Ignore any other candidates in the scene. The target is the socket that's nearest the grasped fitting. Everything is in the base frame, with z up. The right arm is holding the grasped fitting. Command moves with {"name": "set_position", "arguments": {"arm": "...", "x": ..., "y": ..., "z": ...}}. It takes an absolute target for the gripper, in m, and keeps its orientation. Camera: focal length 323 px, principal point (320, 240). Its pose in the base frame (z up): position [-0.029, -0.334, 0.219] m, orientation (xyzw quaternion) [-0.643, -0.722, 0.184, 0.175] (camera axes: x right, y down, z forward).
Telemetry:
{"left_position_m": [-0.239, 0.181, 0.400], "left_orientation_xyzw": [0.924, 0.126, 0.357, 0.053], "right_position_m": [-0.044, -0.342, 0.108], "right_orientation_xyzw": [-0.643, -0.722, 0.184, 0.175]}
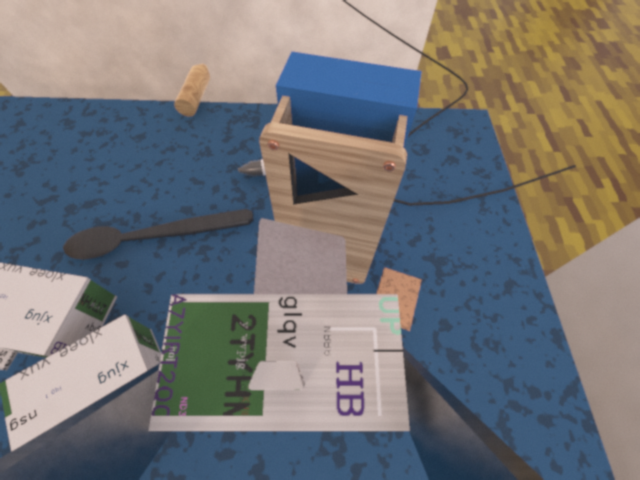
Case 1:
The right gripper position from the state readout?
[-0.044, -0.342, 0.108]
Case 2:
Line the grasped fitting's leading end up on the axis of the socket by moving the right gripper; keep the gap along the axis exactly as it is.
{"name": "set_position", "arguments": {"arm": "right", "x": -0.044, "y": -0.342, "z": 0.099}}
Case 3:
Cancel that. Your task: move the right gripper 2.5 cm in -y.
{"name": "set_position", "arguments": {"arm": "right", "x": -0.044, "y": -0.367, "z": 0.108}}
